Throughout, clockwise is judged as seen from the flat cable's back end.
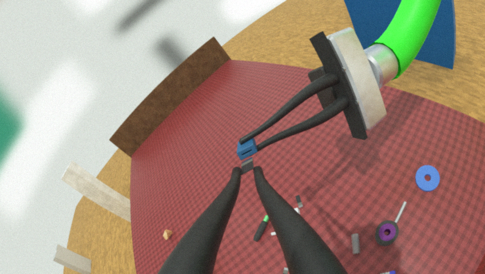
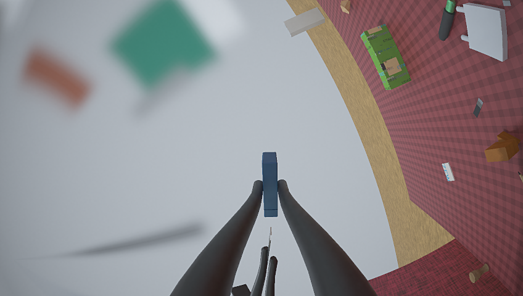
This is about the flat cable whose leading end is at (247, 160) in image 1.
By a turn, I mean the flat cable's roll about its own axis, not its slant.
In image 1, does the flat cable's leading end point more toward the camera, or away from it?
away

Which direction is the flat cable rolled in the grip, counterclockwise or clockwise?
counterclockwise
